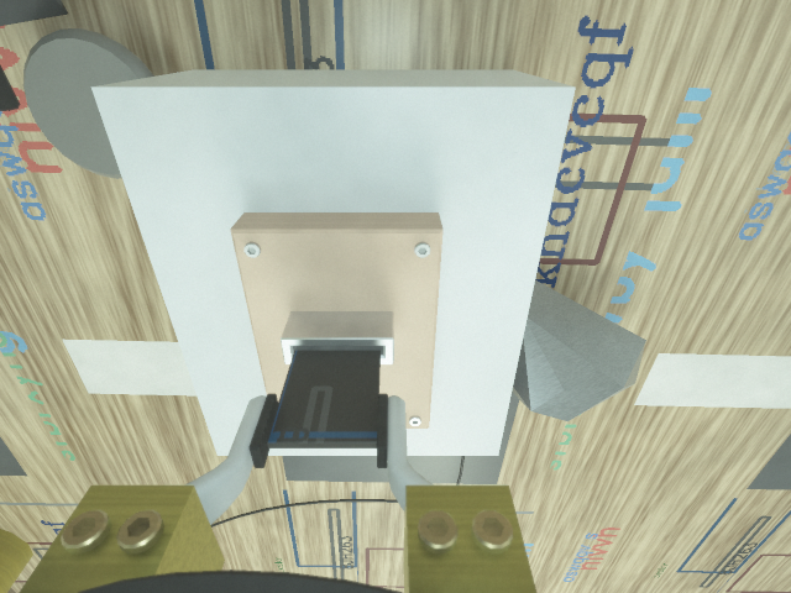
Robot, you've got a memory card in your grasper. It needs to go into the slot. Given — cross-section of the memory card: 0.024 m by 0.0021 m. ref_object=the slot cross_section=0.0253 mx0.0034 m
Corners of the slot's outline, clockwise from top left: (292, 347), (382, 347), (383, 356), (293, 356)
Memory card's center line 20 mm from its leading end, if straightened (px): (329, 404)
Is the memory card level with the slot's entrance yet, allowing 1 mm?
Yes
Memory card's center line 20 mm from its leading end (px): (329, 404)
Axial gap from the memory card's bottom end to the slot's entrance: 0.2 mm
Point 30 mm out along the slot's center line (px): (323, 437)
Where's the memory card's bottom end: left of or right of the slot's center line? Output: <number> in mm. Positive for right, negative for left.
0.0
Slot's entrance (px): (338, 352)
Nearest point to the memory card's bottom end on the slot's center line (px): (337, 352)
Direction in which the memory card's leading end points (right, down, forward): [0.00, -0.54, 0.84]
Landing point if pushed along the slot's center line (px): (338, 352)
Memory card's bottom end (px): (337, 352)
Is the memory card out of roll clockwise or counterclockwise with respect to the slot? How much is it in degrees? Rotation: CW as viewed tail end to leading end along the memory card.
0°
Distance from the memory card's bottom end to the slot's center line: 0.0 mm
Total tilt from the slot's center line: 0°
